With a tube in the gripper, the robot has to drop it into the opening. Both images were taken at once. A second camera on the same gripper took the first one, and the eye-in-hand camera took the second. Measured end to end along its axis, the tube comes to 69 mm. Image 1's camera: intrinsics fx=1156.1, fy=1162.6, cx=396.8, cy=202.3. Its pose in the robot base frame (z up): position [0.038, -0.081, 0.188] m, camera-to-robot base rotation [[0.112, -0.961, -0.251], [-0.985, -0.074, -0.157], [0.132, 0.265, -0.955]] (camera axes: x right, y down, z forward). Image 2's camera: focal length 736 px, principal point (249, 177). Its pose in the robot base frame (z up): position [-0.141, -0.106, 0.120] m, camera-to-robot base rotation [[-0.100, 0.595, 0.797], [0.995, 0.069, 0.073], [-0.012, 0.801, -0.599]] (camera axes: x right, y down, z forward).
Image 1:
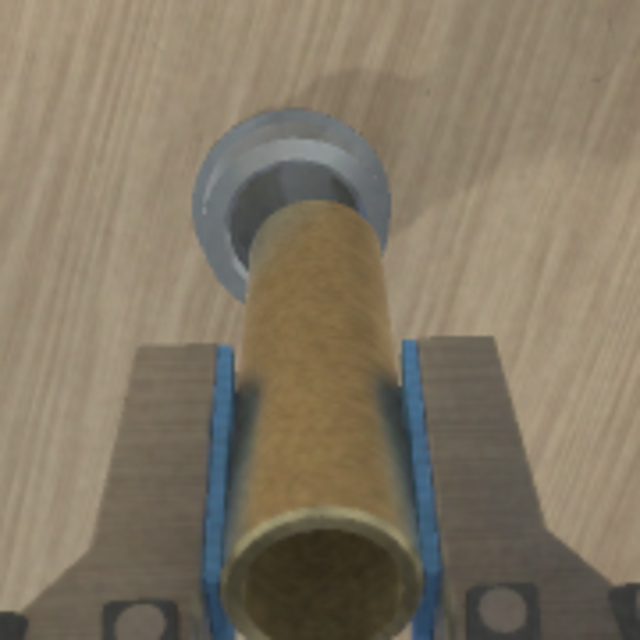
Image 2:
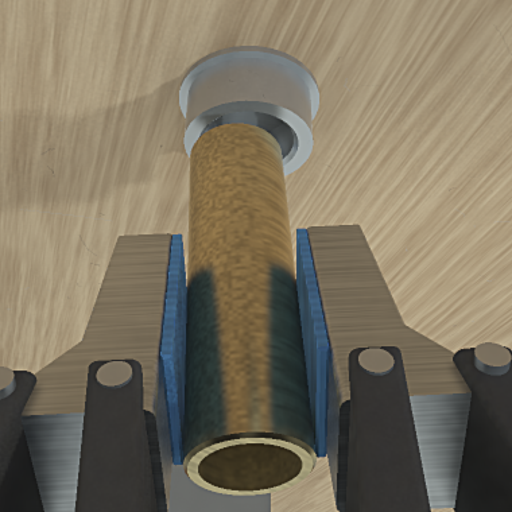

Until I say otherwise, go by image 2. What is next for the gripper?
Tilt the tube's back end 3° left and 10° away from the camera, pivoting on its leading end. Move the tube 2.7 mm right and 2.8 mm away from the camera. Then push it straight in.
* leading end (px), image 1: (316, 259)
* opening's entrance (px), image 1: (296, 230)
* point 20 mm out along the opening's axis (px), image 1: (303, 271)
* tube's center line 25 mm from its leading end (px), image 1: (317, 349)
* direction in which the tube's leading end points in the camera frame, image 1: [-0.07, -0.42, 0.90]
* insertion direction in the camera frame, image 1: [-0.13, -0.26, 0.96]
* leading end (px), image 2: (236, 158)
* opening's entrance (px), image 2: (248, 144)
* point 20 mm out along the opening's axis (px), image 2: (247, 218)
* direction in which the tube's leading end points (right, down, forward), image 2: [-0.04, -0.69, 0.72]
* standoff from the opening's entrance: 6.4 mm
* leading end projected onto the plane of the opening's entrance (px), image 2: (236, 136)
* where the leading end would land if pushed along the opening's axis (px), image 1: (313, 247)
